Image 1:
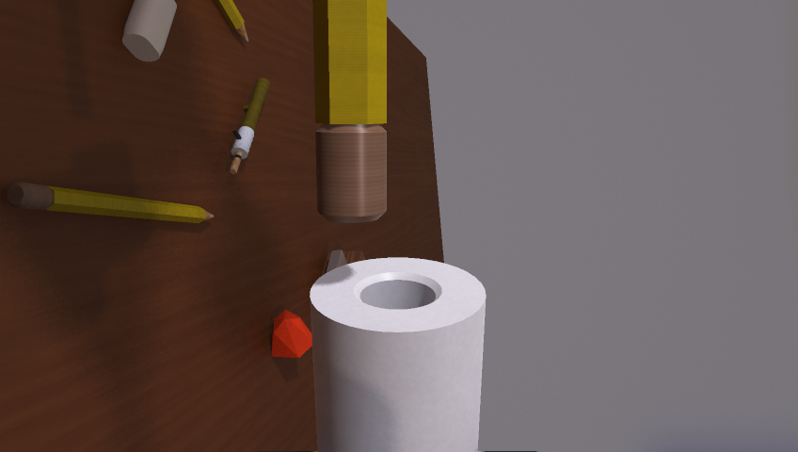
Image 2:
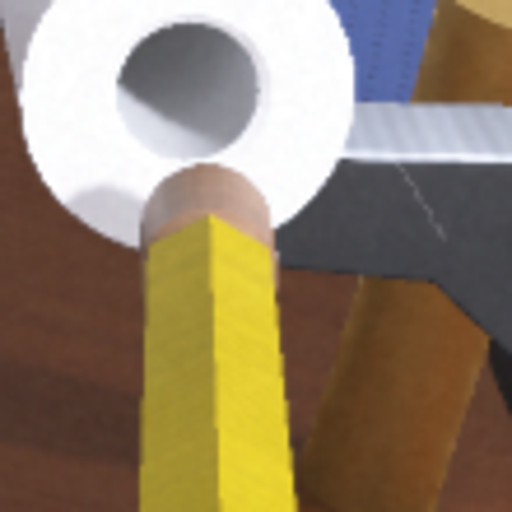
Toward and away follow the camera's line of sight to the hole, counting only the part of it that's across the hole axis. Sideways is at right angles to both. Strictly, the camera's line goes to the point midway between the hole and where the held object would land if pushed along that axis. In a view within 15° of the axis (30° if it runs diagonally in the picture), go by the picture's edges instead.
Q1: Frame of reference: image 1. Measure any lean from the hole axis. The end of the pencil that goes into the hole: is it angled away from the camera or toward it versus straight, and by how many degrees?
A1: Toward the camera, 6°
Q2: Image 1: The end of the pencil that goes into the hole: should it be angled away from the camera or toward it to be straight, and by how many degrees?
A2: Away from the camera, 6°
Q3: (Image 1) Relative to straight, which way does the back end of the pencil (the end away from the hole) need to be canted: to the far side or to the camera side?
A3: Camera side
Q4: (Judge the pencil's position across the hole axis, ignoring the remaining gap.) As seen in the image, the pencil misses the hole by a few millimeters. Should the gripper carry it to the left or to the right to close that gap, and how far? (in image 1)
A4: To the right, 6.0 mm
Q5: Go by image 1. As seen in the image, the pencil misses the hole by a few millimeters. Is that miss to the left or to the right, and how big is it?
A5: To the left, 6.0 mm
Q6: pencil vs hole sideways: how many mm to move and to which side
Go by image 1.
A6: 6.0 mm, right
